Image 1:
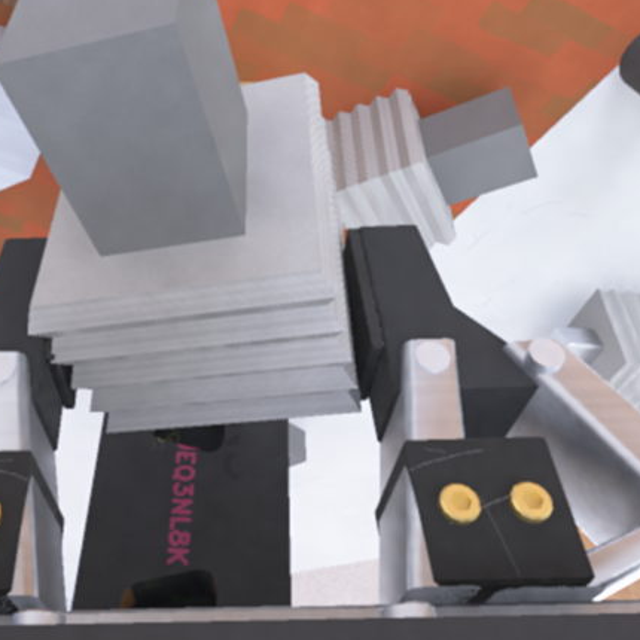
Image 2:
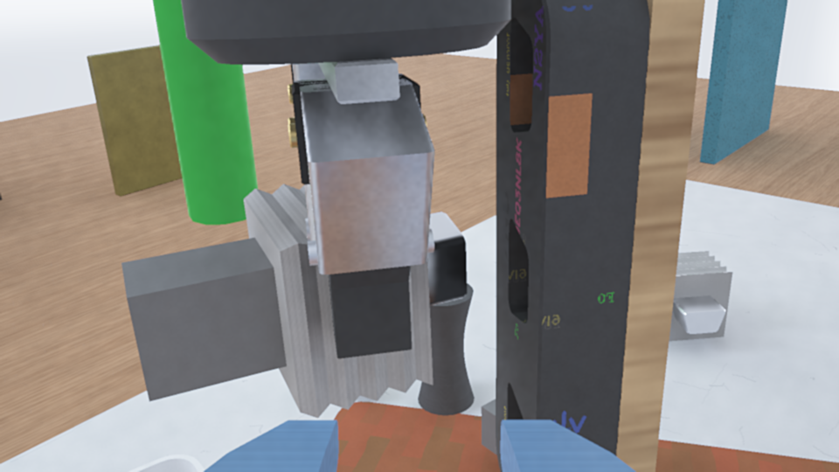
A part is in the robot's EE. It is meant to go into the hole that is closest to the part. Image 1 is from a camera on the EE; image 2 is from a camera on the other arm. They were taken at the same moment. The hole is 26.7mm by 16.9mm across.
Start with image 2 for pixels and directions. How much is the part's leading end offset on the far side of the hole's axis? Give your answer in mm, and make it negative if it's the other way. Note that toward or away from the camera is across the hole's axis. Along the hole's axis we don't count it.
+12

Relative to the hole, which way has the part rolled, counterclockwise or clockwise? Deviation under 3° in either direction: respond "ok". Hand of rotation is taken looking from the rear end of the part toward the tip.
ok

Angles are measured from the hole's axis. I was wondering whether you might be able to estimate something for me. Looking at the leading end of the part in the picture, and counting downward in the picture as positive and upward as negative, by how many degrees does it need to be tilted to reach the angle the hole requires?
+6°

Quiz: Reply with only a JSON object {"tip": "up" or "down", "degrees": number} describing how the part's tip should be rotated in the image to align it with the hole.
{"tip": "down", "degrees": 6}

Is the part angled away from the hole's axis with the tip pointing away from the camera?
Yes

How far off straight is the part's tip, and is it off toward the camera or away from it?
12°, away from the camera

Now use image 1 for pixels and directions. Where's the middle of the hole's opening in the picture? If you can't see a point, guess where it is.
[186, 392]

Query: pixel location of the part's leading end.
[251, 363]

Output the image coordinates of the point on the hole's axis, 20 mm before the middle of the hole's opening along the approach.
[181, 340]

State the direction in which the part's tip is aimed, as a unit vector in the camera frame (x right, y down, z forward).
[0.28, 0.63, 0.72]

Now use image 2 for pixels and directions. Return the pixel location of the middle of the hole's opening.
[518, 276]

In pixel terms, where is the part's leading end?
[455, 259]

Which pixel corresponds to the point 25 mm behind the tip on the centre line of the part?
[367, 278]

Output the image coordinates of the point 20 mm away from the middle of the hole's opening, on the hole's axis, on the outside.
[440, 285]

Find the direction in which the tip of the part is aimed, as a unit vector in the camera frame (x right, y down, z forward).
[0.91, -0.19, 0.36]

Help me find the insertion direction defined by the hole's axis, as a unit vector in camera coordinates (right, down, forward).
[0.98, -0.10, 0.14]

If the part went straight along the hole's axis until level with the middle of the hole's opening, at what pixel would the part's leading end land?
[503, 254]

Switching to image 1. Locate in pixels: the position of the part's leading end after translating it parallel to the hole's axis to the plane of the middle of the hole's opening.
[250, 396]
